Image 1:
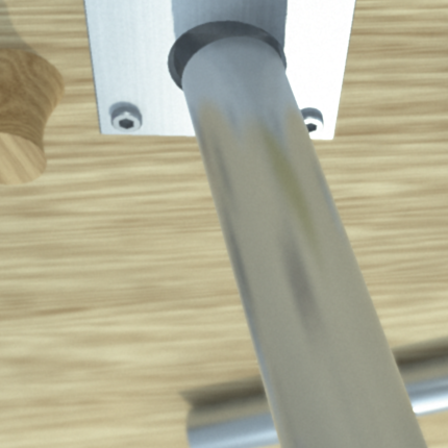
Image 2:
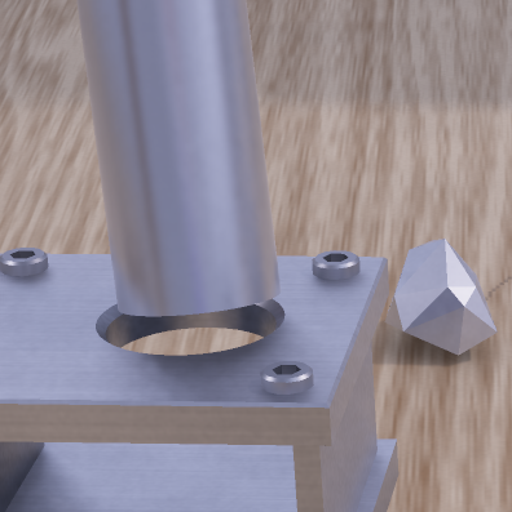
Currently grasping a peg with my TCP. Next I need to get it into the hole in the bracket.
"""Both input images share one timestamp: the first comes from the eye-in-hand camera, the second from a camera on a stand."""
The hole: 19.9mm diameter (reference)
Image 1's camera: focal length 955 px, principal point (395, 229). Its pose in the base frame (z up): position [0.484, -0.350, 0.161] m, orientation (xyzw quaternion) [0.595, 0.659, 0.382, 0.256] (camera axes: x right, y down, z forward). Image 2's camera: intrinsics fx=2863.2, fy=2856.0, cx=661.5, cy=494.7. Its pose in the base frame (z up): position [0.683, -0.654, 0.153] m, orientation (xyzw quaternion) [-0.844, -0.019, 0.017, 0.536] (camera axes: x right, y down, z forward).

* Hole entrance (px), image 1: (228, 65)
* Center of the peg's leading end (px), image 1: (233, 77)
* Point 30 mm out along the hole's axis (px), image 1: (230, 192)
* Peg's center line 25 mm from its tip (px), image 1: (264, 172)
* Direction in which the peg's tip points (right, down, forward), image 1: [-0.31, -0.74, 0.60]
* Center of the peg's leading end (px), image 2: (199, 300)
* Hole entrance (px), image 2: (190, 319)
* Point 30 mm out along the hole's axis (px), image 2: (169, 72)
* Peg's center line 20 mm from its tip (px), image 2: (178, 130)
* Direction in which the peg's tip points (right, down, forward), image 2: [0.08, 0.97, 0.24]
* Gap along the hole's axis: 2.1 mm
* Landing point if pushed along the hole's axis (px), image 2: (201, 316)
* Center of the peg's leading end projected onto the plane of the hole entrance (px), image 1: (233, 69)

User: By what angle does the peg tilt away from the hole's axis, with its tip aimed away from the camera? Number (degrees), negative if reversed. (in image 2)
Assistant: -12

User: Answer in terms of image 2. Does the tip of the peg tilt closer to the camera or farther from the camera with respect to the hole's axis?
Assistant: Closer

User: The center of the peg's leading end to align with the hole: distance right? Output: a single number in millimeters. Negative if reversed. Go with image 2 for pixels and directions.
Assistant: -1.2

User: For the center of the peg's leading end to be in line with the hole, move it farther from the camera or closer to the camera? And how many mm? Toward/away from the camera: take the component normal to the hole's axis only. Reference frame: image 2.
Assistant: 0.7 mm closer

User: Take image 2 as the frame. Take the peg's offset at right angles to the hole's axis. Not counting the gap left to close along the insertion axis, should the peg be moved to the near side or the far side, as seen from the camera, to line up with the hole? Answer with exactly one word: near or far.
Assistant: near

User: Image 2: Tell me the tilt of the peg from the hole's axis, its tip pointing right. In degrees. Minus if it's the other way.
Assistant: 2
